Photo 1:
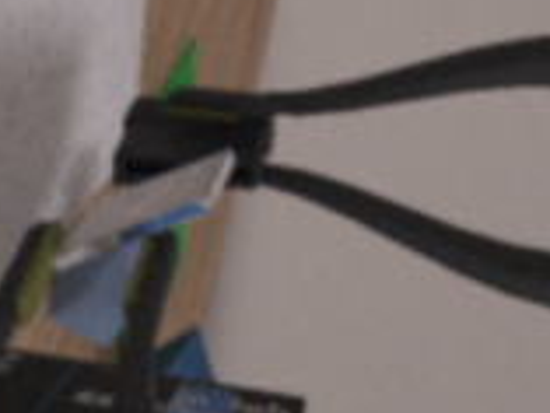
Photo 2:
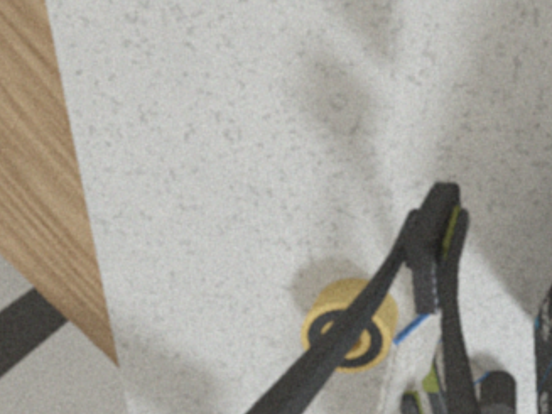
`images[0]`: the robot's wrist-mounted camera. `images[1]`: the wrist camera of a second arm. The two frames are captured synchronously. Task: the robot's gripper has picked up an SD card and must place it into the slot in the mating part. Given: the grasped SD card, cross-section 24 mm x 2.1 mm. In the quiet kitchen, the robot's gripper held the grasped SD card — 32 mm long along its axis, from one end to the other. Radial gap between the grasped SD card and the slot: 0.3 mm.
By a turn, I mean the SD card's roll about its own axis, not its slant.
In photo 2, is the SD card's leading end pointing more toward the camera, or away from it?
Toward

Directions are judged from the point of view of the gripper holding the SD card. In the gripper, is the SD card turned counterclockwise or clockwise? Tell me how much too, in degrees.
Counterclockwise, 23°

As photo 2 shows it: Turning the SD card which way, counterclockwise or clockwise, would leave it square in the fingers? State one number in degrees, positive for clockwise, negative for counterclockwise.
-23

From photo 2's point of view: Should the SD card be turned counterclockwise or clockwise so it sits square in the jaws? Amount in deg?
Counterclockwise, 23°
